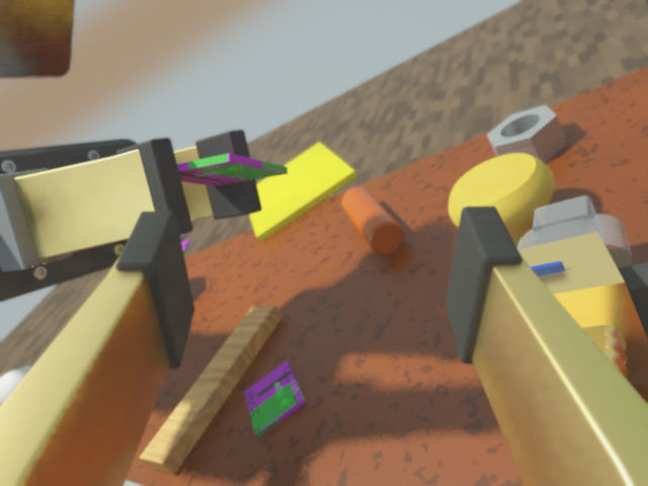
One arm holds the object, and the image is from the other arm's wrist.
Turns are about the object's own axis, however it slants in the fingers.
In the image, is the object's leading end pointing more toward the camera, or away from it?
Toward
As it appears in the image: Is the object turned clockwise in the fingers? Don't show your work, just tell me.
Yes
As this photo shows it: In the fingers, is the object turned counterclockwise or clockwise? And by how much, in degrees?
Clockwise, 16°
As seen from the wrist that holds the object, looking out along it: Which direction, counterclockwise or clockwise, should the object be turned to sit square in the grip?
Clockwise
